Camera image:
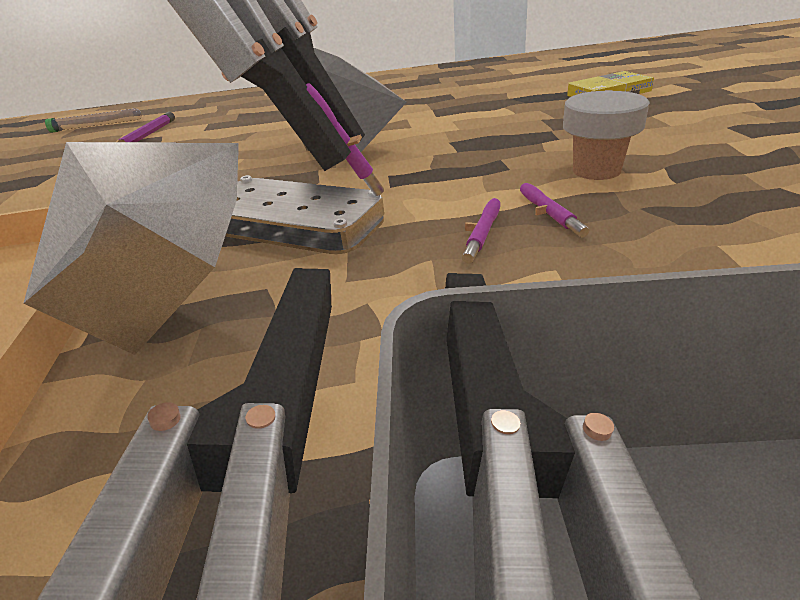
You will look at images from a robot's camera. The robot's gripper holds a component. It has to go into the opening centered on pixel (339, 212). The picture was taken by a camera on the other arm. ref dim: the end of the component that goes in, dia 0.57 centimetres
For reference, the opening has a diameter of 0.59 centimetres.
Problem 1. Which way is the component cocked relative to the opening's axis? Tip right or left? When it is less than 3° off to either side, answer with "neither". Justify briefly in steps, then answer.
Tip at (379, 191)
20 mm back along its center line: (356, 160)
If it were straight, that would be at (374, 151)
The difference has a component of 18.8 px left
At about 2.16 px/mm, that's 18.8 / 2.16 = 8.7 mm
Its tail end leans asin(8.7 / 20) = 26° that way, so its tip points right
Answer: right

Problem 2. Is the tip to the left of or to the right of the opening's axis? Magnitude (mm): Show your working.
Tip at (379, 191), opening at (339, 212)
Gap along the axis ≈ 12.2 mm
Pushed straight in, it lands at (382, 214)
Its miss has a component of 42.0 px right
Scale that way ≈ 1.97 px/mm
Offset = 42.0 / 1.97 = 21.3 mm
Answer: 21.3 mm right

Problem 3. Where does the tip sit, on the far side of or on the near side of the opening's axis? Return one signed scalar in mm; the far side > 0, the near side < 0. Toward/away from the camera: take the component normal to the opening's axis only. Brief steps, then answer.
Tip at (379, 191), opening at (339, 212)
Gap along the axis ≈ 12.2 mm
Pushed straight in, it lands at (382, 214)
Its miss has a component of 7.9 px to the near side
Scale that way ≈ 0.85 px/mm
Offset = 7.9 / 0.85 = 9.3 mm
Answer: -9.3
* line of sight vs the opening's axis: 65°
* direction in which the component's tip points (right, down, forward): [0.49, 0.58, 0.65]
